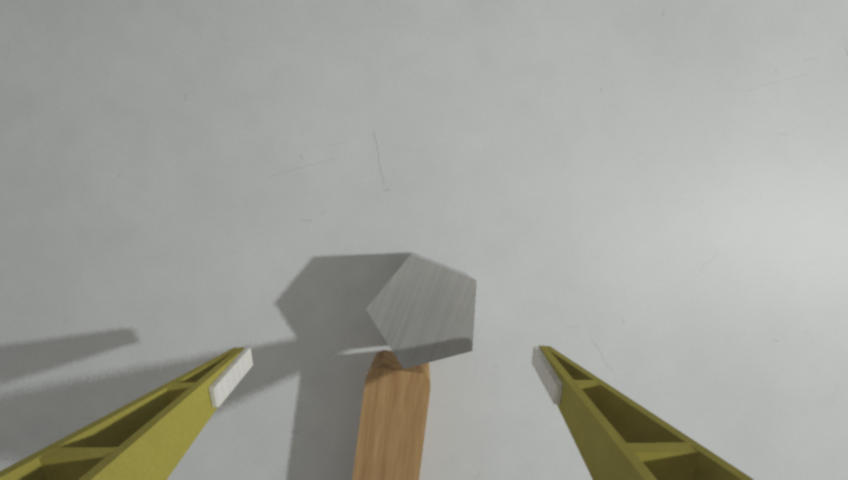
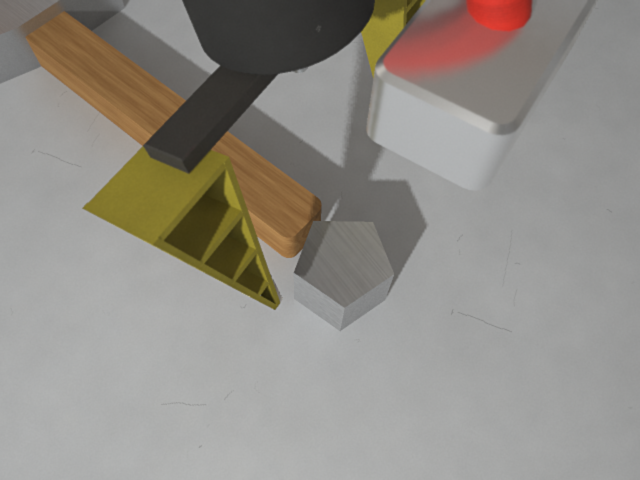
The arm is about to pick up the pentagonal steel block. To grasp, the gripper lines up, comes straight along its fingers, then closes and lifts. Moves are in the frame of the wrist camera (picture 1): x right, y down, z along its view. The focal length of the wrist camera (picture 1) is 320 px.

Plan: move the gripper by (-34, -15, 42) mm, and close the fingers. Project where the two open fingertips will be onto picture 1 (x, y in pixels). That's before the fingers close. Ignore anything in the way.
(229, 294) and (433, 293)

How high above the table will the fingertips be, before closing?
7 mm

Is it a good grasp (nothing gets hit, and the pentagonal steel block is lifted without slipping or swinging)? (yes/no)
no

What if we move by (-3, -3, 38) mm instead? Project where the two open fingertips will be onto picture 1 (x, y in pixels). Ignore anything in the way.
(289, 320) and (498, 319)

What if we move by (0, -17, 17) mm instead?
(274, 297) and (517, 297)

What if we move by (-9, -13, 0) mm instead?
(227, 320) and (506, 319)

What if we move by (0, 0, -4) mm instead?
(246, 359) and (535, 358)

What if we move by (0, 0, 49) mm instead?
(304, 321) and (499, 320)

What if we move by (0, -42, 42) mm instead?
(299, 238) and (502, 237)
